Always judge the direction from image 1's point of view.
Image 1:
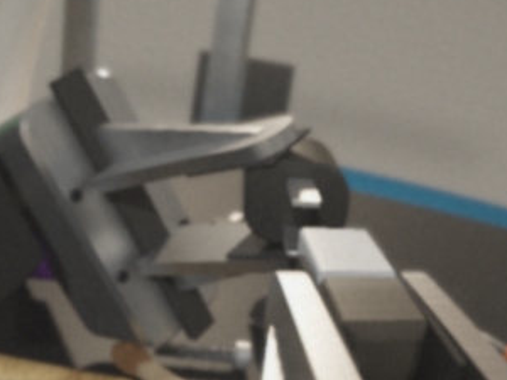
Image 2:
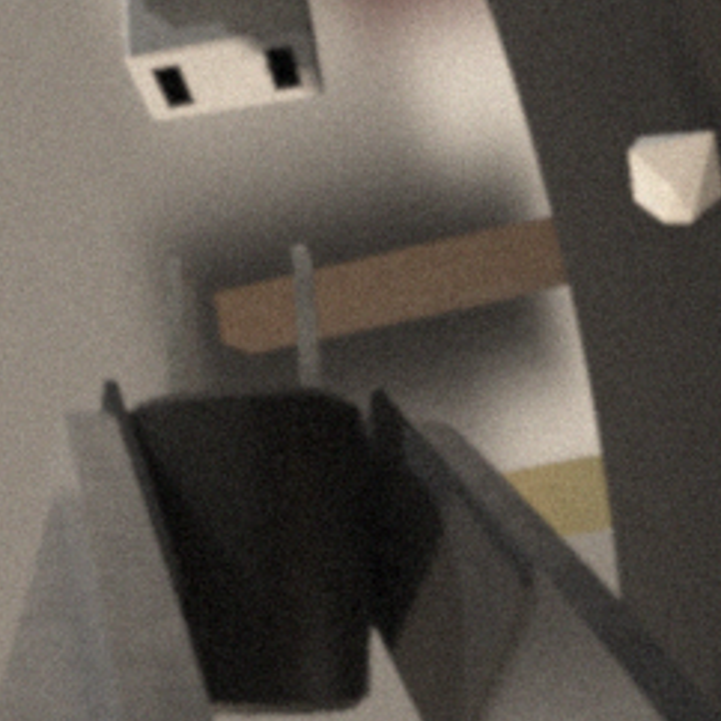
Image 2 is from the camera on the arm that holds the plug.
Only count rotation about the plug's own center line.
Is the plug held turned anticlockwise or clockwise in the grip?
clockwise
